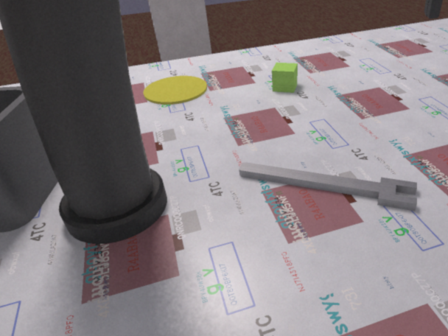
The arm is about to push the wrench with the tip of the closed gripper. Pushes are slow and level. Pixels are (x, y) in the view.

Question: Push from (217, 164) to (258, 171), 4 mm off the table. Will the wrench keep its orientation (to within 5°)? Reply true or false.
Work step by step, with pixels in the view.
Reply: In the view, it goes mostly right.
The center of mass is at (331, 183).
The push's line passes through the center of mass.
Pushing right, through the center of mass, slides it with almost no turn.
Answer: true
